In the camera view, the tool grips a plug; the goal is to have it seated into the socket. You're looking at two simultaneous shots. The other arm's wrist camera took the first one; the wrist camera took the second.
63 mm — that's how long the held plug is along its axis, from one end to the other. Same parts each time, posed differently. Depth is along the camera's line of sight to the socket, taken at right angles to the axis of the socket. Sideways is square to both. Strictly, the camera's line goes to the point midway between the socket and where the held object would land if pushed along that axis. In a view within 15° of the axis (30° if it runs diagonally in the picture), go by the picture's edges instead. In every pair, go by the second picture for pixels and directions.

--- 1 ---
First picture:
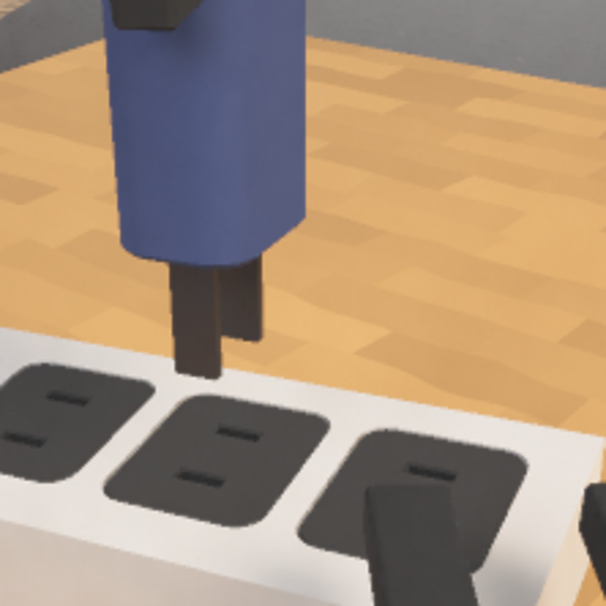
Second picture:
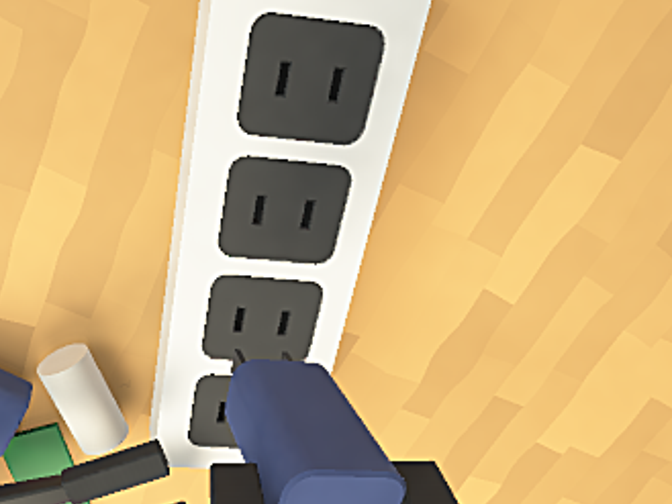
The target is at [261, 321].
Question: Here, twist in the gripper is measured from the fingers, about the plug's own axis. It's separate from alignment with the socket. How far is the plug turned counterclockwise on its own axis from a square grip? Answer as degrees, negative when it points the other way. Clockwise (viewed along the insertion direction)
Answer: -7.9
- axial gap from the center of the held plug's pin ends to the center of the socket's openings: 18.7 mm

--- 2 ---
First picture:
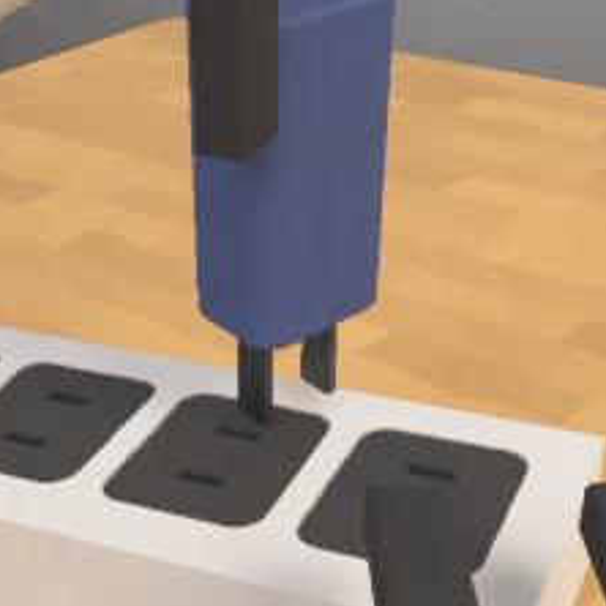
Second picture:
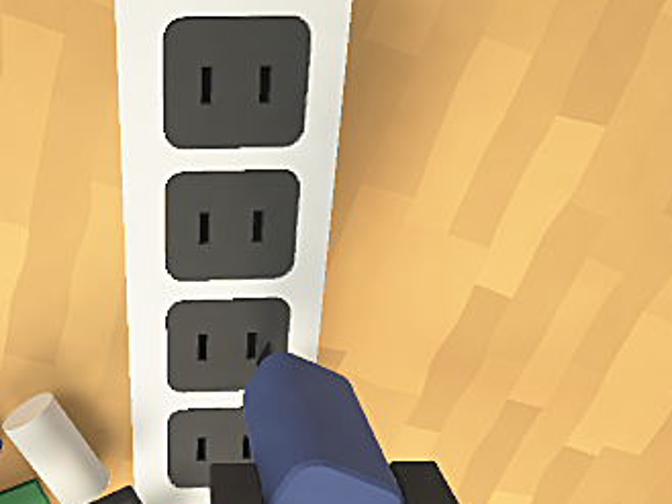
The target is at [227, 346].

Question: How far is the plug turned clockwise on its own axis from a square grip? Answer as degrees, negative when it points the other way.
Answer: 25.4
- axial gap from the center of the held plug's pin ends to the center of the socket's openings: 1.2 mm
